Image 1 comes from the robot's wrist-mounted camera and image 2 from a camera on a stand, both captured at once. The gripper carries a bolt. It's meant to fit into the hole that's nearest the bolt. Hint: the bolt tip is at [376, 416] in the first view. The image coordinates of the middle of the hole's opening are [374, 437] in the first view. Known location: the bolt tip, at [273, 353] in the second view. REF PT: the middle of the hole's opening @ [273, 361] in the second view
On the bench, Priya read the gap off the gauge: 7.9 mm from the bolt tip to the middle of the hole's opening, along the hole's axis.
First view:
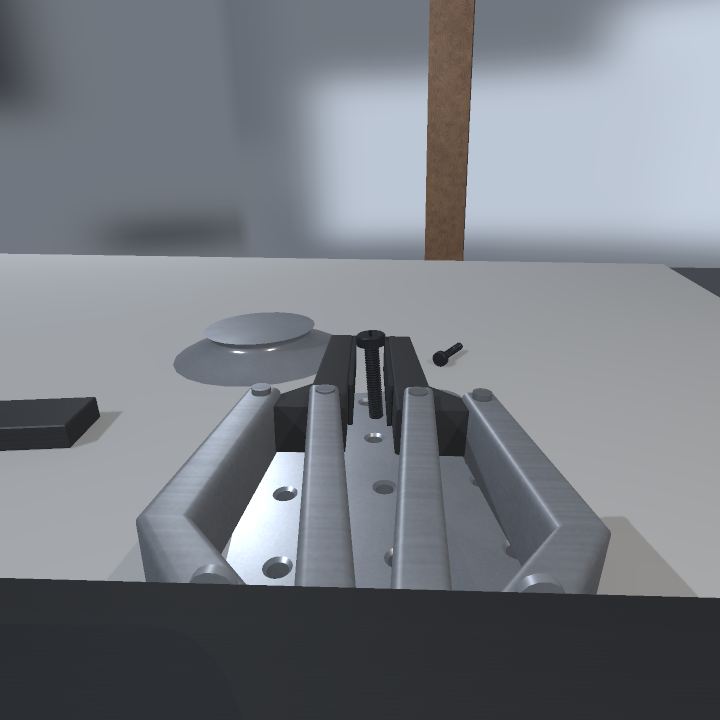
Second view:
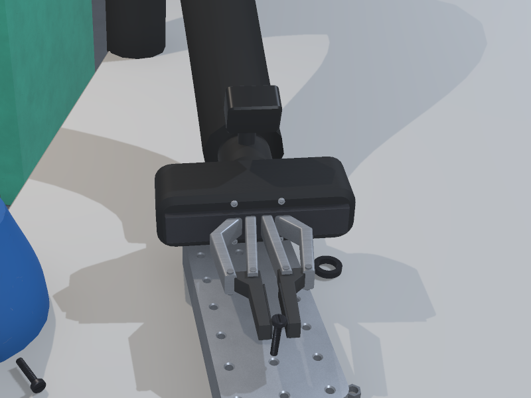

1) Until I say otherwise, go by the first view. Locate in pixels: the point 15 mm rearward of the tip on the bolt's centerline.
[373, 375]
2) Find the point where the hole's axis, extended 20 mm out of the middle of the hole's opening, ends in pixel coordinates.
[373, 384]
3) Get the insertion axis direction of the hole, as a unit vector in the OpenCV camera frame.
[0.03, 0.93, 0.36]
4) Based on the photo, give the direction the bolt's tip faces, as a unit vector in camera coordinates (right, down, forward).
[0.07, 0.93, 0.35]
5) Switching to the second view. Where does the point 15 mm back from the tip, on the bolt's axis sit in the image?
[276, 336]
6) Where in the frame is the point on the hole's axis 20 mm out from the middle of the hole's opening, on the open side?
[276, 338]
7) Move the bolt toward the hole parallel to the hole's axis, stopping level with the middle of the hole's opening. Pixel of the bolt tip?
[272, 362]
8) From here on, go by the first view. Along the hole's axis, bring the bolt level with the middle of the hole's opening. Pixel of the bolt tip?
[376, 436]
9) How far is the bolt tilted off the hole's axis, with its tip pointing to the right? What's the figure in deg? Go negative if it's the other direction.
+3
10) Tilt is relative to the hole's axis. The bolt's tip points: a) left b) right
b
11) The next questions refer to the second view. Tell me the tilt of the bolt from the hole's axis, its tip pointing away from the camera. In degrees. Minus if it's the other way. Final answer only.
0
